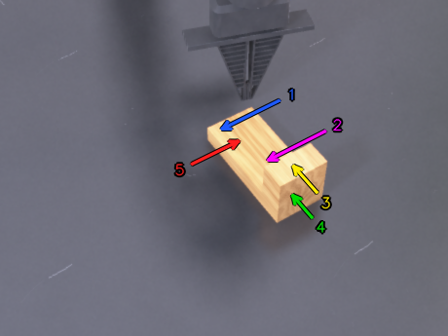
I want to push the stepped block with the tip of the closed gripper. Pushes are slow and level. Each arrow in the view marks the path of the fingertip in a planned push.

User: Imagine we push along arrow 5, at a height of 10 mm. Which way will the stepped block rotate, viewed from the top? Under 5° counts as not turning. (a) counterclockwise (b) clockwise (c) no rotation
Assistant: b
